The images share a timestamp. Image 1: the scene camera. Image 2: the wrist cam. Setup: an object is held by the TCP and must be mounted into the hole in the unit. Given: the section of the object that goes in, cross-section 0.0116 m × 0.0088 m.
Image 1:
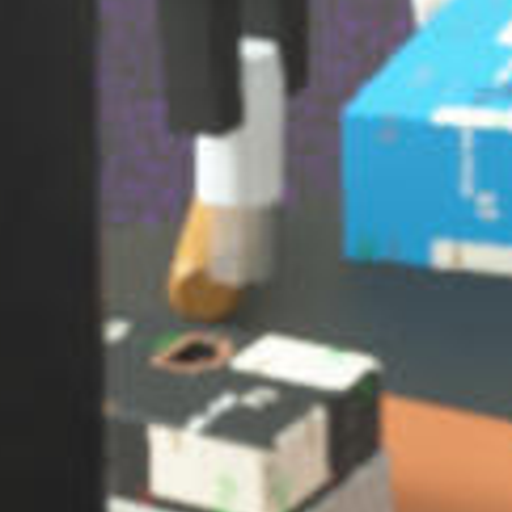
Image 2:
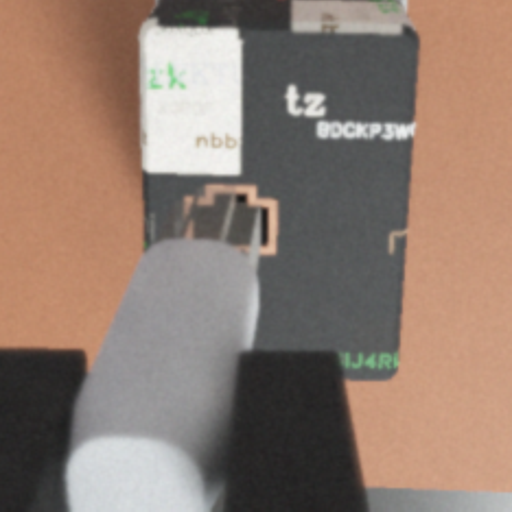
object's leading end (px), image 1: x=239, y=274
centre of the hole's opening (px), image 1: x=192, y=353
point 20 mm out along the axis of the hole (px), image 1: x=188, y=254
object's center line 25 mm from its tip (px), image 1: x=240, y=145
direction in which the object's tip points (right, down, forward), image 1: [-0.01, 0.97, 0.23]
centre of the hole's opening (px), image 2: x=230, y=225
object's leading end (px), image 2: x=217, y=223
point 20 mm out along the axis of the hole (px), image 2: x=220, y=302
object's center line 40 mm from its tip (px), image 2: x=145, y=460
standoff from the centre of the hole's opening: 17.8 mm
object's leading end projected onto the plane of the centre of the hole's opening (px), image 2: x=227, y=164
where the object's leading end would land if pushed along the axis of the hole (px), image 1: x=242, y=362

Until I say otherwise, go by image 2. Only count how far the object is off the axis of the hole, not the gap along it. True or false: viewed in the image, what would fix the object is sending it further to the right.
True

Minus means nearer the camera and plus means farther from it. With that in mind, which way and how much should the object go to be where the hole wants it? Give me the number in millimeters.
+10.5 mm

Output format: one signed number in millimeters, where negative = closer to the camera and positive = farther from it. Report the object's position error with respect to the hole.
-10.5

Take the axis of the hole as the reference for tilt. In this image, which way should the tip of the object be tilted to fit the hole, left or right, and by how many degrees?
Left, 4 degrees

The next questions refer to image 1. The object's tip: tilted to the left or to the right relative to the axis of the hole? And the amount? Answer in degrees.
left, 2°
